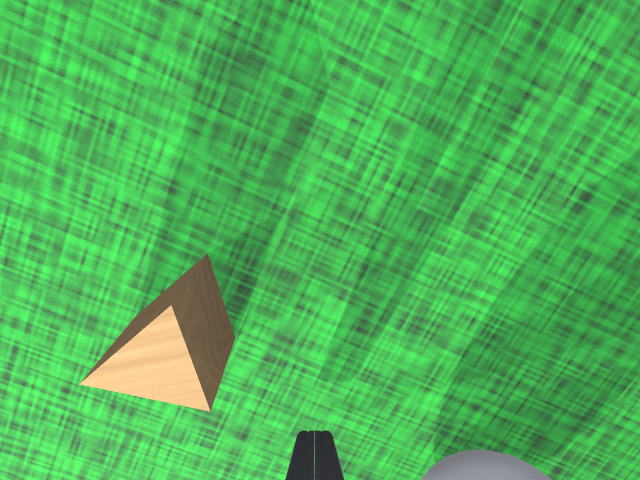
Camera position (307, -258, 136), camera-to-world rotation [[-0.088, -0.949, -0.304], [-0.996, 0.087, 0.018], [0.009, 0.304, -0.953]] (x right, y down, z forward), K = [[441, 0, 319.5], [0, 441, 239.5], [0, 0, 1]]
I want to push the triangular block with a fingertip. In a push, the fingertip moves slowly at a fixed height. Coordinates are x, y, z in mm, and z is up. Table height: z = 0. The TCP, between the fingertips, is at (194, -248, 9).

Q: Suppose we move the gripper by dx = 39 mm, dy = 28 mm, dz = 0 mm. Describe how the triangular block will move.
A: It slides along with almost no turn.
